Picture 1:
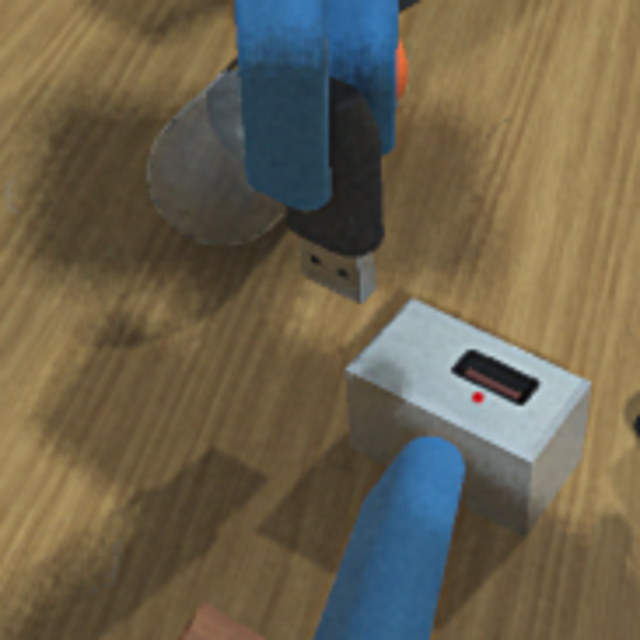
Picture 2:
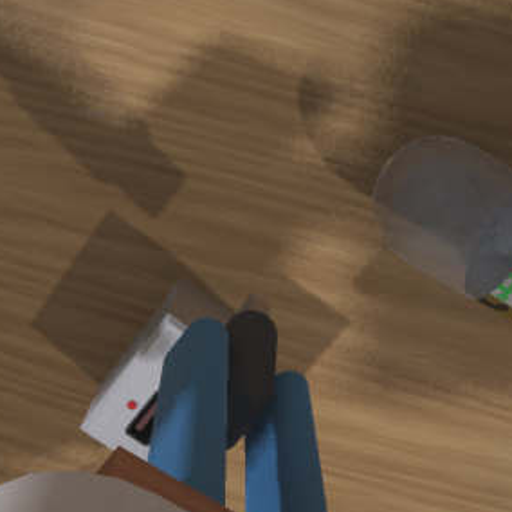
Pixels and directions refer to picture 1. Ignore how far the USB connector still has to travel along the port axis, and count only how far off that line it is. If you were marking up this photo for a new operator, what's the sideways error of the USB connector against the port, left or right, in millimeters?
Left, 25.0 mm
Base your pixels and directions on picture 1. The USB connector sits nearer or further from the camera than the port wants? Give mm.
Further, 18.5 mm.
